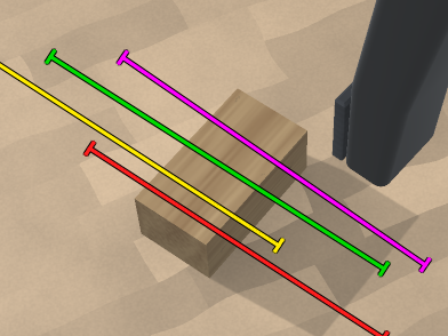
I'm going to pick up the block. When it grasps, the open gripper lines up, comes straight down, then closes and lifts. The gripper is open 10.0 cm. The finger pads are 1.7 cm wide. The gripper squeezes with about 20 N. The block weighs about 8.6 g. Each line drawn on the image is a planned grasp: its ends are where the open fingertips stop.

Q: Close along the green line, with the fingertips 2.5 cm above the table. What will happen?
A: The fingers miss it, and close on air.
